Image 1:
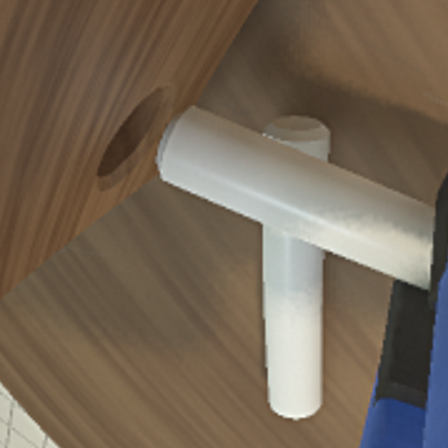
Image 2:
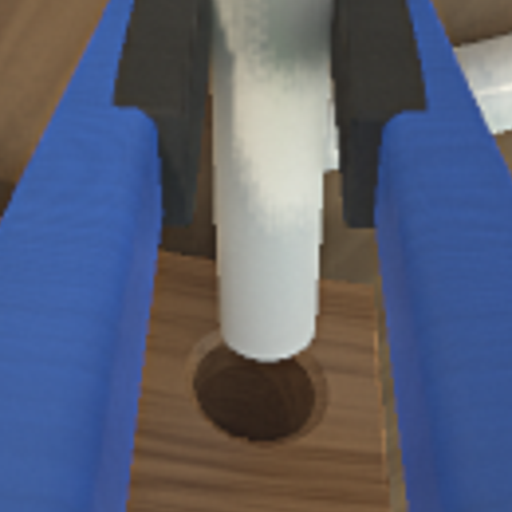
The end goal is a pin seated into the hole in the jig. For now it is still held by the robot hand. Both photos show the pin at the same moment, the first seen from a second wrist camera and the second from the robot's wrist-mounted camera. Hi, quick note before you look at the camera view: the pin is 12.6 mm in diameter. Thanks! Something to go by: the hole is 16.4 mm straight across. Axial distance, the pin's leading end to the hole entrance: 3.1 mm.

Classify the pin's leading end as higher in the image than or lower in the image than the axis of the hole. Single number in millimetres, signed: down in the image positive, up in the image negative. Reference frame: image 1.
-3.0

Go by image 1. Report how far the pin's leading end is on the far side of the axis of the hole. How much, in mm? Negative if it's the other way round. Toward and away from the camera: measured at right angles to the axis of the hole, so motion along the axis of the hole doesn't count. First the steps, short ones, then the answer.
Image 1: tip at (170, 139), hole at (136, 137)
Image 2: tip at (267, 331), hole at (257, 383)
Let g be the gap along the axis, d the offset away from image 1's camera, and s the offset downward in image 1
s ≈ -3.0 mm
In image 1 it looks 4.7 mm out along the axis: 0.96 g + 0.3 d = 4.7
In image 2 it looks 7.0 mm out along the axis: 0.58 g + 0.79 d - 0.21 s = 7.0
Solving: g = 3.1 mm, d = 5.8 mm
=> +5.8

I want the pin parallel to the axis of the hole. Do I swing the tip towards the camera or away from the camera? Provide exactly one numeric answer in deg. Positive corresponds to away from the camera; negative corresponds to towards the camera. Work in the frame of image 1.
-3

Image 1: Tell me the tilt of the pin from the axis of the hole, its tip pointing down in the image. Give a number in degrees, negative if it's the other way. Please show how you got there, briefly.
Tip at (170, 139)
30 mm back along its center line: (340, 211)
If it were straight, that would be at (318, 250)
The difference has a component of 43.6 px up in the image
At about 6.33 px/mm, that's 43.6 / 6.33 = 6.9 mm
Its rear end leans asin(6.9 / 30) = 13° that way, so its tip points down in the image
=> +13
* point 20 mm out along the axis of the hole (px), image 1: (238, 216)
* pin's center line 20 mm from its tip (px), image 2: (268, 223)
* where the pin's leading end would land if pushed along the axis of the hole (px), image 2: (262, 344)
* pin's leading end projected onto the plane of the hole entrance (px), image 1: (156, 128)
